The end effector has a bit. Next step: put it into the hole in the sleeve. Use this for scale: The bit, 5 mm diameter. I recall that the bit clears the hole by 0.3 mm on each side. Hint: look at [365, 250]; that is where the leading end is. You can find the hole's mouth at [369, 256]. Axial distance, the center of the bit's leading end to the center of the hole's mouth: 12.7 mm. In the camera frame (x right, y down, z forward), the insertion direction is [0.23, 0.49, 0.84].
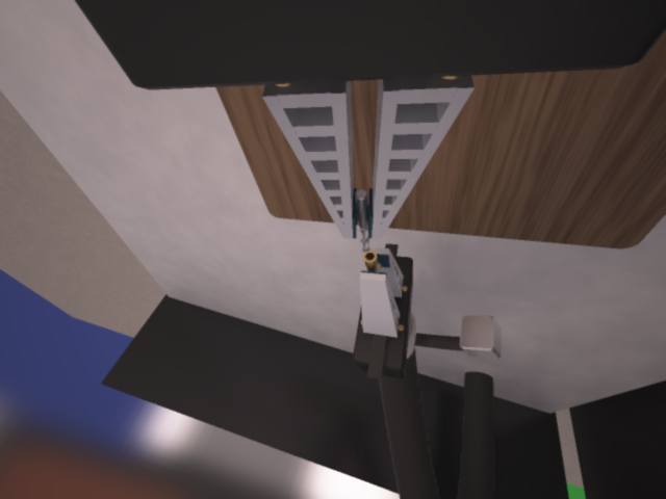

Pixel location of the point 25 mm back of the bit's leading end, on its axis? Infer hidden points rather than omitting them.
[363, 229]
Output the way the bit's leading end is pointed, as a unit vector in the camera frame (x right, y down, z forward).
[0.14, 0.40, 0.91]
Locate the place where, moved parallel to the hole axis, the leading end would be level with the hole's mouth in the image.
[368, 260]
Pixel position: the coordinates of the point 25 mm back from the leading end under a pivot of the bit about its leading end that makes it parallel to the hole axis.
[358, 225]
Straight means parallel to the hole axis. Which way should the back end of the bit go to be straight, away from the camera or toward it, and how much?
Away from the camera, 7.1 degrees.
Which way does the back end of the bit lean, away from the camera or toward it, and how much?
Toward the camera, 7.1 degrees.
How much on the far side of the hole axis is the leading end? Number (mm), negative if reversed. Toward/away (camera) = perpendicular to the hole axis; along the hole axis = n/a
-2.4
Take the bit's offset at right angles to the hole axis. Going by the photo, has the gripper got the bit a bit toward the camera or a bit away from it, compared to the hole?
A bit toward the camera, 2.4 mm.
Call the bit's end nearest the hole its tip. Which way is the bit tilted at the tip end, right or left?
Left
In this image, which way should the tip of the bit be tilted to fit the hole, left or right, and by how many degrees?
Right, 4.3 degrees
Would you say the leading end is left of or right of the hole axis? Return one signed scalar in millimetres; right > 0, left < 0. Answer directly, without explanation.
-1.6
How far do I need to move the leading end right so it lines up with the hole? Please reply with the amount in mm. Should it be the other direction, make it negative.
1.6
